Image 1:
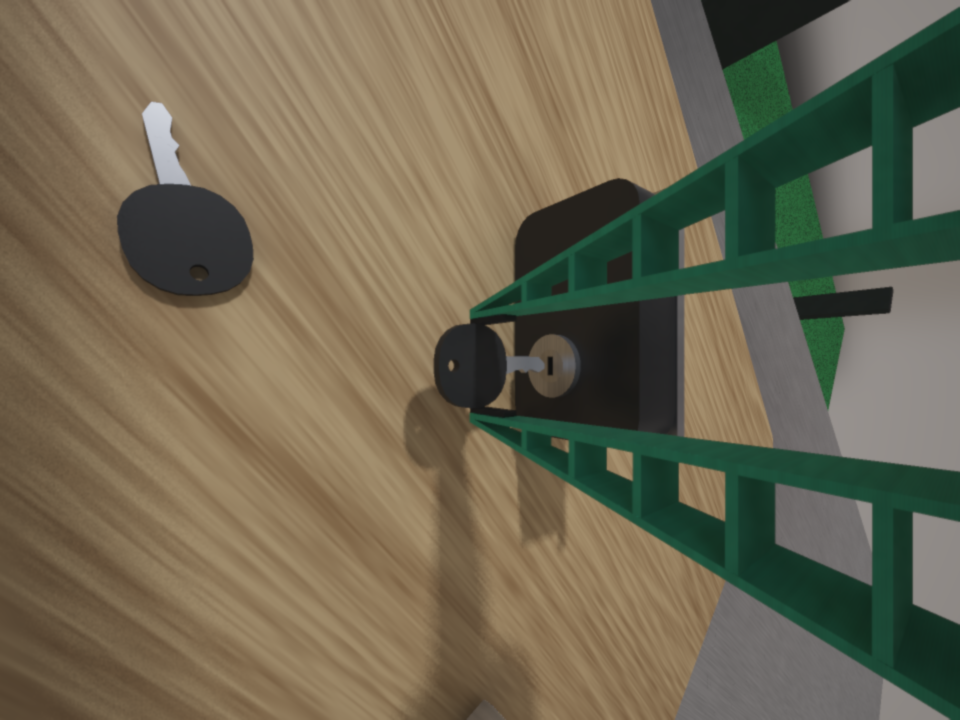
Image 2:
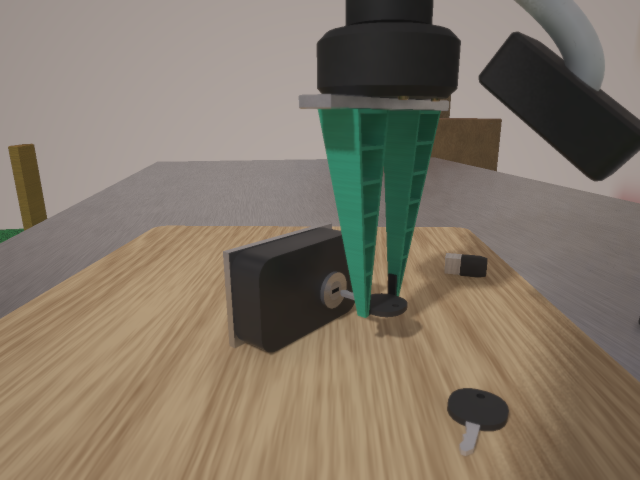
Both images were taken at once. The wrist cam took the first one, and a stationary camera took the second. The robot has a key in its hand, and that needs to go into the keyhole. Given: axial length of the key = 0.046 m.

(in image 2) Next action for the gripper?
It's lined up and straight, so slide it straight in.
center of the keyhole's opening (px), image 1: x=550, y=366
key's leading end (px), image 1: x=541, y=366
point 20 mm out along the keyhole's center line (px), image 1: x=511, y=366
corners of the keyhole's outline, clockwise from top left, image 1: x=547, y=356, x=552, y=356, x=552, y=375, x=547, y=375
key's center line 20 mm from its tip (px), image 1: x=501, y=365
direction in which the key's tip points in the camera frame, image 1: [0.79, 0.00, 0.61]
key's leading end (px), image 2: x=341, y=291
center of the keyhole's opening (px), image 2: x=335, y=290
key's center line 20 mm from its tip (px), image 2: x=366, y=299
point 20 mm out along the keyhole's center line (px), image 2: x=360, y=297
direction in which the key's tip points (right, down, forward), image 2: [-0.78, -0.18, 0.60]
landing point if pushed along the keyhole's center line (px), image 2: x=335, y=290
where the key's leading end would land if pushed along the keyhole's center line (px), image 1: x=550, y=366
